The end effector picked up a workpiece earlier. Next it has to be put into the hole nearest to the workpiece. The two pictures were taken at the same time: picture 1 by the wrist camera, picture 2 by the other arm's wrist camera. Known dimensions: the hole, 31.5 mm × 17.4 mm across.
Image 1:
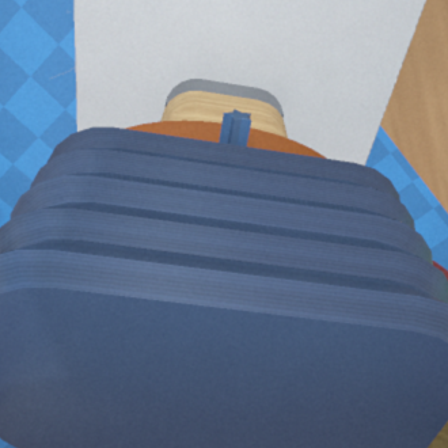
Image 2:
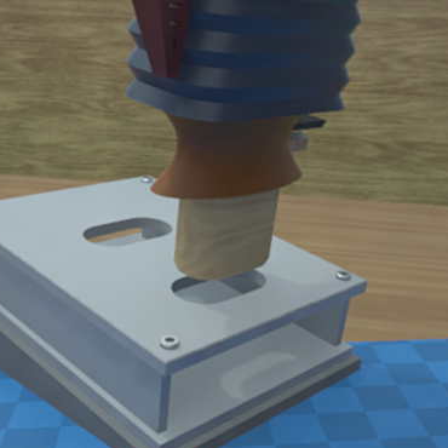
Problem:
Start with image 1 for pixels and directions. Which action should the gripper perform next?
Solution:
It's lined up and straight, so push it straight in.

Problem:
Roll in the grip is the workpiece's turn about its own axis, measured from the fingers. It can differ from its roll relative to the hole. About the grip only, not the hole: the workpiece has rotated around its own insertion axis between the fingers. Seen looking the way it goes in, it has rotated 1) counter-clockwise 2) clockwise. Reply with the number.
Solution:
2

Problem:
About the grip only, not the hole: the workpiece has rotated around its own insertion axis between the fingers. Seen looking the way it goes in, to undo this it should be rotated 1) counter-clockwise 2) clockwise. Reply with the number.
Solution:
1
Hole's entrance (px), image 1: [224, 115]
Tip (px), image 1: [223, 125]
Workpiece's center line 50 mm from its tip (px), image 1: [220, 250]
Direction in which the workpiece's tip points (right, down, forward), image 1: [0.01, -0.57, 0.82]
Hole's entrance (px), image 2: [220, 283]
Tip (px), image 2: [222, 262]
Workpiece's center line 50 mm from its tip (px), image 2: [243, 81]
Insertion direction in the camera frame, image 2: [-0.12, 0.87, 0.47]
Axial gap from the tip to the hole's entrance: 6.8 mm
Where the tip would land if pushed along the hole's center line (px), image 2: [220, 283]
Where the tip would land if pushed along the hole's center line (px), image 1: [224, 115]
